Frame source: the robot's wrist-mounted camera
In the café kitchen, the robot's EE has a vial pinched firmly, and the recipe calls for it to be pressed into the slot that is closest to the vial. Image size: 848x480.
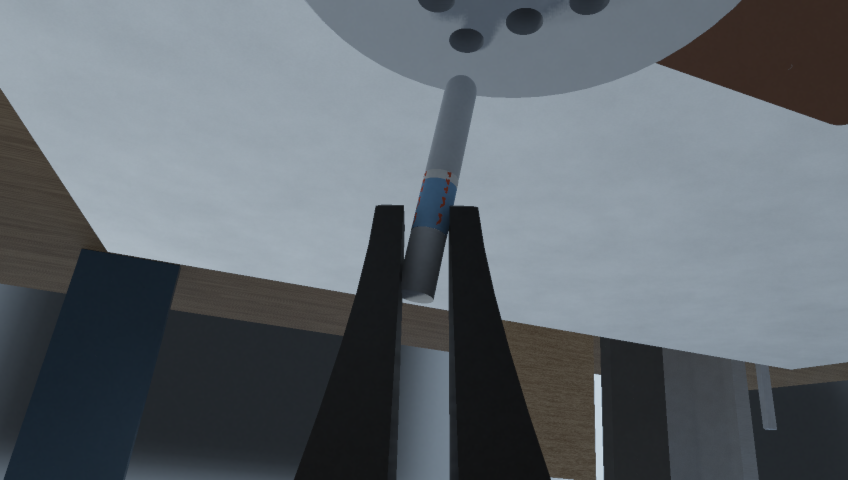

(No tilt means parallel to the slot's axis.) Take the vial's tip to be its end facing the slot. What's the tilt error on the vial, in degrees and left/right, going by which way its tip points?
6° right
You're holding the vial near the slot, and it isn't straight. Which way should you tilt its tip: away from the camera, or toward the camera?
toward
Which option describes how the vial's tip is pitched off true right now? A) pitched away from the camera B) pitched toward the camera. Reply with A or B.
A
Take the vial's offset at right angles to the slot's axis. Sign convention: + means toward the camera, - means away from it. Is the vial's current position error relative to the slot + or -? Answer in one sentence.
The error is -.
